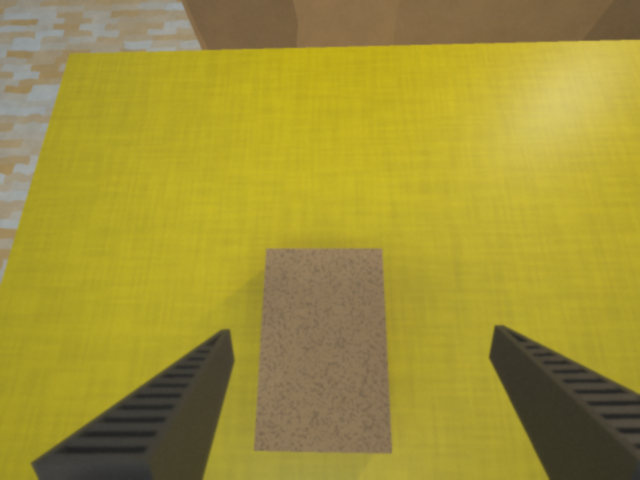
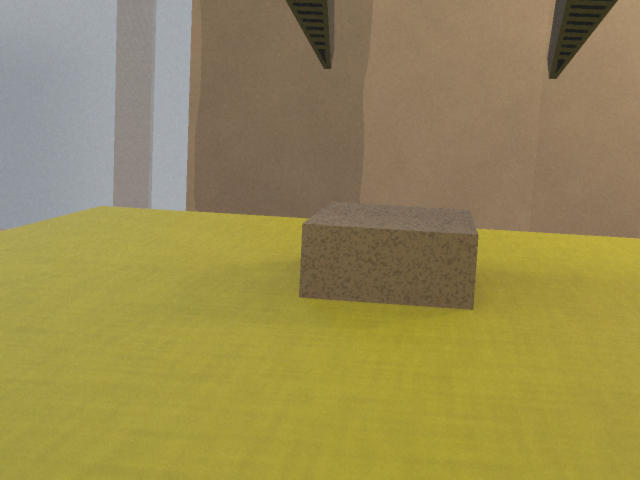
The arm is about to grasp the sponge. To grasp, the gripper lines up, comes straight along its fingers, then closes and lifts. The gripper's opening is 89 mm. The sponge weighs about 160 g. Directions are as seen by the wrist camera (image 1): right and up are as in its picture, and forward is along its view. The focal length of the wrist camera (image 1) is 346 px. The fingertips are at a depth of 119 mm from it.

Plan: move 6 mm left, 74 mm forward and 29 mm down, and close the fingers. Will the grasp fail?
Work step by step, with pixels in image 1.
Open fingertips: (254, 356) and (413, 353)
Their height above the table: 14 mm
Way in: clear.
The fingers overlap it by 24 mm from their tips.
Width at the pads: 66 mm
Once gripped, the pads press on it head-on.
Weight: about 160 g
Center of mass: (323, 342)
The pads can hold that.
Answer: No.

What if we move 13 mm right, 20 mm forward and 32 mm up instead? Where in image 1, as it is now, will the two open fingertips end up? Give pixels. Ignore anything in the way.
(276, 250) and (497, 245)

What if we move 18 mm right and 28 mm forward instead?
(291, 325) and (502, 322)
